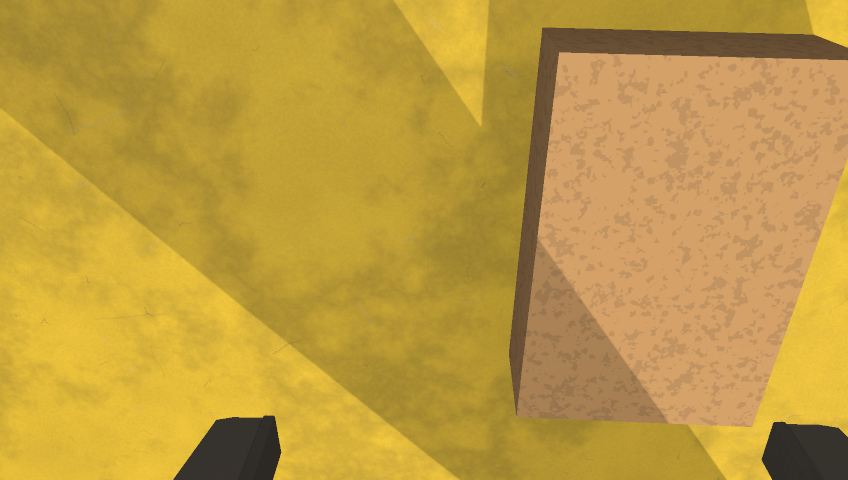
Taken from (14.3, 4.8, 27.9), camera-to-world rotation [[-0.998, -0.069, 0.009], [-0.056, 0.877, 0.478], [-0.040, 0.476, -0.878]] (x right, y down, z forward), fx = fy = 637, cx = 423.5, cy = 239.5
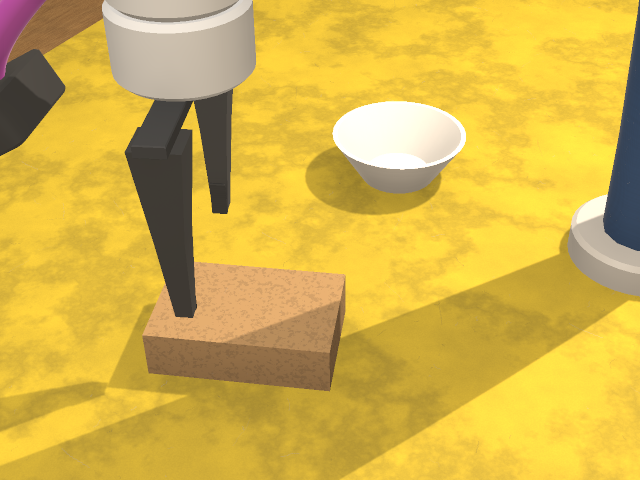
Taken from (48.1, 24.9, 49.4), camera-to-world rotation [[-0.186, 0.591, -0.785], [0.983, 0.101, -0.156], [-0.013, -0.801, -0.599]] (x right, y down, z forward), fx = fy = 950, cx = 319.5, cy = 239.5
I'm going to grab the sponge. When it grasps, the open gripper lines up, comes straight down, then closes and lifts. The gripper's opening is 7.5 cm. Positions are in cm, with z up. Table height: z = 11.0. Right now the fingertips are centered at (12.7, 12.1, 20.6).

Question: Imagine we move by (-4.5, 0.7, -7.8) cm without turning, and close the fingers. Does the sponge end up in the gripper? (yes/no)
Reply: yes

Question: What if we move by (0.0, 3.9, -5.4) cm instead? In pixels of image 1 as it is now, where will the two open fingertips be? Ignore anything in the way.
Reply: (336, 391) and (627, 394)

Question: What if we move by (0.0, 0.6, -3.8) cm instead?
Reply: (322, 322) and (679, 324)

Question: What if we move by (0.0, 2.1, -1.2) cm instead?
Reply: (299, 468) and (702, 475)

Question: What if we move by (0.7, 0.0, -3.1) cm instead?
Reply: (280, 315) and (660, 317)
